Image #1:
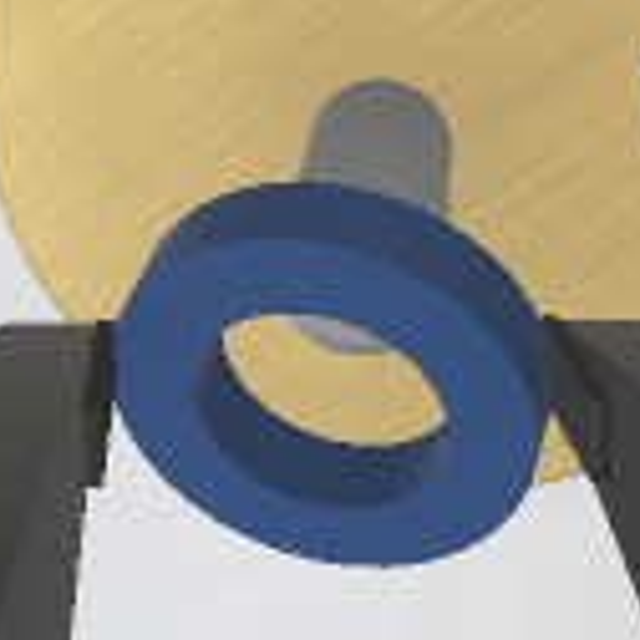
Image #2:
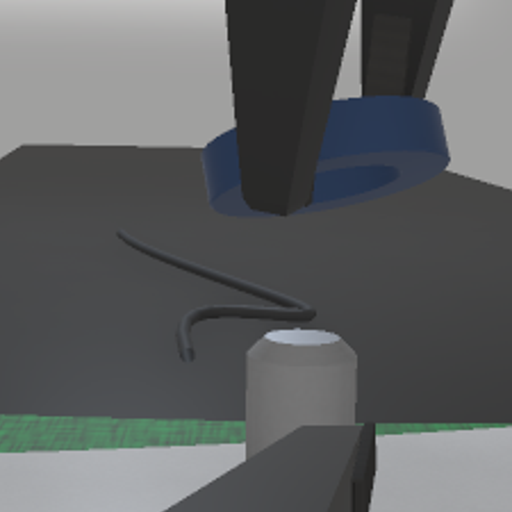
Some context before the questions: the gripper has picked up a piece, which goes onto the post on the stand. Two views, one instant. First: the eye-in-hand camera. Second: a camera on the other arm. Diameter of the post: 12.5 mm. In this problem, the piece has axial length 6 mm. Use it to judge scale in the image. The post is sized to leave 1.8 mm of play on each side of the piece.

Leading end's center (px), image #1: (343, 352)
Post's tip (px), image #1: (358, 288)
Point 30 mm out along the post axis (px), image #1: (326, 488)
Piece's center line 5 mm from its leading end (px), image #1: (322, 406)
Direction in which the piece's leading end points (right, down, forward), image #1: [0.31, -0.54, 0.78]
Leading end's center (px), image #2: (330, 186)
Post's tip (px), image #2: (302, 336)
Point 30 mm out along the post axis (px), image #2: (311, 69)
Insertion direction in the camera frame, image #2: [-0.05, 0.99, 0.14]
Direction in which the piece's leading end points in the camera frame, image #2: [0.20, 0.97, -0.13]
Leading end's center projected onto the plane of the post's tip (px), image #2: (325, 339)
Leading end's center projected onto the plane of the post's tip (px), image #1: (359, 252)

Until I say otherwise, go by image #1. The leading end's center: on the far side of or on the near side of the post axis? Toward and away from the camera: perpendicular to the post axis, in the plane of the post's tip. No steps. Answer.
Near side

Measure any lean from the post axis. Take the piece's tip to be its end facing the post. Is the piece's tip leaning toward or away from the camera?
It's leaning toward the camera.

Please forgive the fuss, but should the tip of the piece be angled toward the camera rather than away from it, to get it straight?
No

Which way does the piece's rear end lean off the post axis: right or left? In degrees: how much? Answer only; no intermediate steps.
Left, 9 degrees

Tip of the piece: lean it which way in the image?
Left
